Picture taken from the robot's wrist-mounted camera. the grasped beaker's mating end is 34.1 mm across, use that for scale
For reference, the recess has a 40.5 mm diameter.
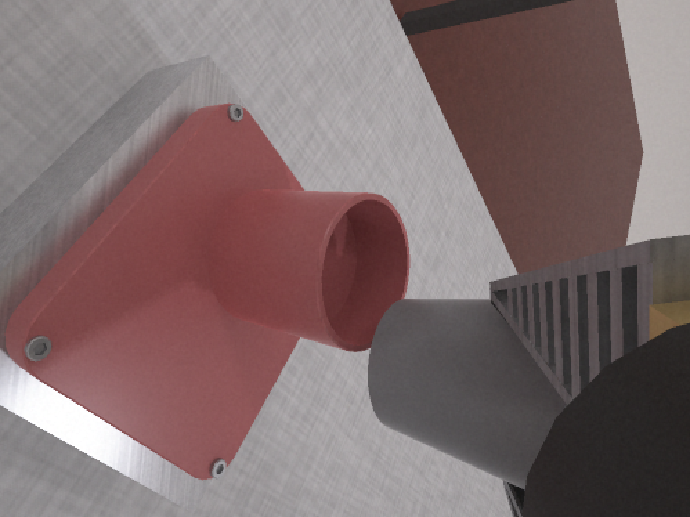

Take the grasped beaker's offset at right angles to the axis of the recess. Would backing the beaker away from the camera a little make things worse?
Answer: Yes

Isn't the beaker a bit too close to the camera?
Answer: No

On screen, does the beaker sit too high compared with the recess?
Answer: No

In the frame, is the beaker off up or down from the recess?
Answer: down

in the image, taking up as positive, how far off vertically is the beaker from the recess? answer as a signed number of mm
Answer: -21.8 mm

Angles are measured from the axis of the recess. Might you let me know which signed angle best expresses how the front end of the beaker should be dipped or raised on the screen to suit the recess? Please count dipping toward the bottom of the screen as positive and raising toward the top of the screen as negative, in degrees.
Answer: -3°

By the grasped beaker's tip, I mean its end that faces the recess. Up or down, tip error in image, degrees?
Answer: Down 3°

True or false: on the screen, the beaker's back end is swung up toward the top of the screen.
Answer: True
